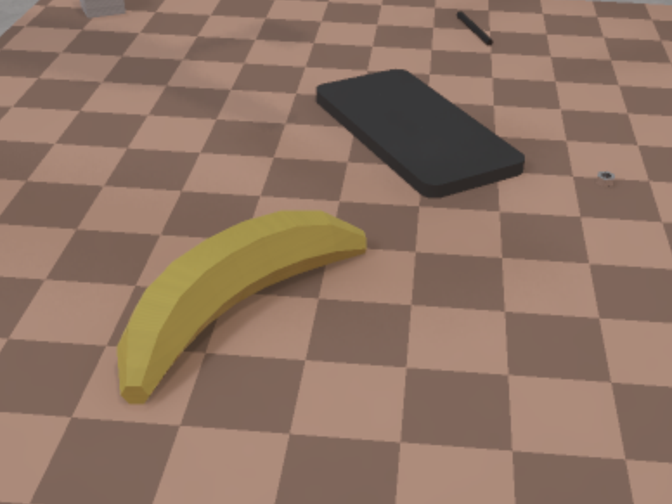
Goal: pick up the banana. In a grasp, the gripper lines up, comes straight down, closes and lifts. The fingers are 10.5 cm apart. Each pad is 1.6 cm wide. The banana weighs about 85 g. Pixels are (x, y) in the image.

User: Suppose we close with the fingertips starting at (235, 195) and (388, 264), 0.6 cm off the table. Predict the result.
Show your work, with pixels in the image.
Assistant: Way in: clear.
The fingers overlap it by 1.8 cm from their tips.
Width at the pads: 2.8 cm
Once gripped, the pads press on it about 10° from head-on.
Weight: about 85 g
Center of mass: (230, 278), 6.4 cm horizontally from the middle of where it's gripped
The pads can hold that.
Answer: It's held firmly, and lifts cleanly.
